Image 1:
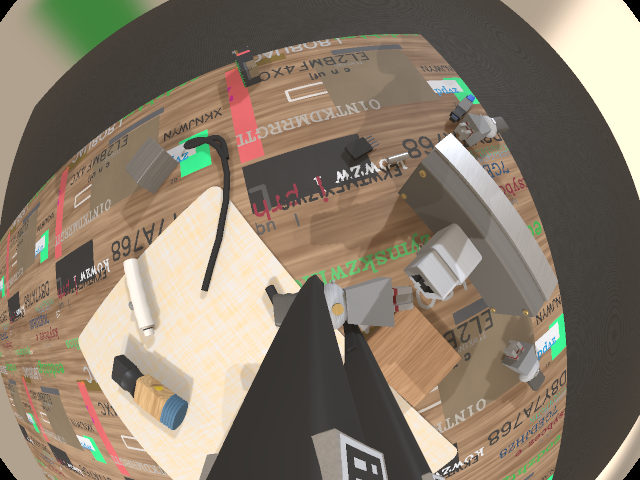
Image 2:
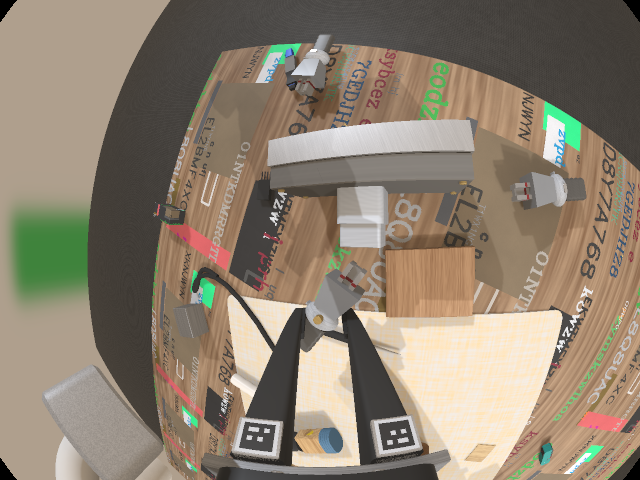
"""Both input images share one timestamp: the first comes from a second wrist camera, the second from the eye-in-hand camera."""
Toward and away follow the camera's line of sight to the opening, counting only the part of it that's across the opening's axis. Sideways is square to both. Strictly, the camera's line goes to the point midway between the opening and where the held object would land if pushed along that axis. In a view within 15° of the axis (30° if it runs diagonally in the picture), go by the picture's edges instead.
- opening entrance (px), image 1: (422, 284)
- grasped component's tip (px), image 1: (408, 296)
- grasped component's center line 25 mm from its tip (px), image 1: (368, 302)
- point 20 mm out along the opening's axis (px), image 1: (399, 305)
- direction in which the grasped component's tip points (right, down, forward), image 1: [1.00, -0.08, 0.02]
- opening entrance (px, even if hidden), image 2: (363, 246)
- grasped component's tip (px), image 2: (358, 267)
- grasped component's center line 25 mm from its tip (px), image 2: (337, 295)
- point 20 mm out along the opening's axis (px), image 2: (363, 275)
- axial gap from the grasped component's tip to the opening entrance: 14 mm
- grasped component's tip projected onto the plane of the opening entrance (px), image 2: (359, 246)
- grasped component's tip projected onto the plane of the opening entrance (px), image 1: (424, 281)
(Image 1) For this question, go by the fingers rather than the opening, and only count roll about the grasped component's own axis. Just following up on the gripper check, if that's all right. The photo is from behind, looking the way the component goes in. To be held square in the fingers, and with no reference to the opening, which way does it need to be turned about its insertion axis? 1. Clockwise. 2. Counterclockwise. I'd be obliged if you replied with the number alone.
1
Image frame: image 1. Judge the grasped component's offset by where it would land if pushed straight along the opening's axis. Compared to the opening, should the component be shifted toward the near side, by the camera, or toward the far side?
Toward the far side, 7 mm.
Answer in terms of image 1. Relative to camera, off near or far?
Near
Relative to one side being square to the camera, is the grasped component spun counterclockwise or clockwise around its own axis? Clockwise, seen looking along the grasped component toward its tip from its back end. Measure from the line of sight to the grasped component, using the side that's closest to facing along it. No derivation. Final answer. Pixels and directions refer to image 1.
clockwise
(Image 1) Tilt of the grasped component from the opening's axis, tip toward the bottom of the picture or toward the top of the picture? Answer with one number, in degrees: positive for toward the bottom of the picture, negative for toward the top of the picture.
+33
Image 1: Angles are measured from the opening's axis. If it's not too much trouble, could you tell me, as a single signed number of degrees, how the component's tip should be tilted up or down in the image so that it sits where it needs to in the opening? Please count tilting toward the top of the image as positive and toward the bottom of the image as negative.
+33°
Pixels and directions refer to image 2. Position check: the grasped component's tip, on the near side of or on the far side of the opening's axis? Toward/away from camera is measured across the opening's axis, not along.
near side
